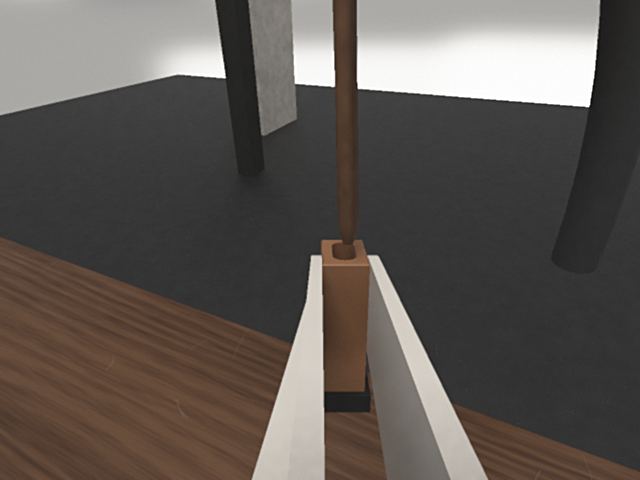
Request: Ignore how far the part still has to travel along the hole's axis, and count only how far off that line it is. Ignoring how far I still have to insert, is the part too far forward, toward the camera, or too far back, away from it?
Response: It's too far forward.
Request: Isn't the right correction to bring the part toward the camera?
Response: No
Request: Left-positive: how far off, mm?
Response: -1 mm
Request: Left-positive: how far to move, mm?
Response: 1 mm
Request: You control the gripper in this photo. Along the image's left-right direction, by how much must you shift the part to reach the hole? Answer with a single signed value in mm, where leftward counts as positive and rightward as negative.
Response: +1 mm
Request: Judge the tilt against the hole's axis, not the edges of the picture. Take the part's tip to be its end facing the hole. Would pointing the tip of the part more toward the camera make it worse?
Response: Yes
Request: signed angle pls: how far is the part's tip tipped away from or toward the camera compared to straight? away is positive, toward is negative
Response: -3°
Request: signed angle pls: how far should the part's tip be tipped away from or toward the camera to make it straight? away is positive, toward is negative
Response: +3°
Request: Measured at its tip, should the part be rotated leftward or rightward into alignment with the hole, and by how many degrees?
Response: Leftward, 2°
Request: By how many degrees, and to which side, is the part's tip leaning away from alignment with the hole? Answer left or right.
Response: 2 degrees, right
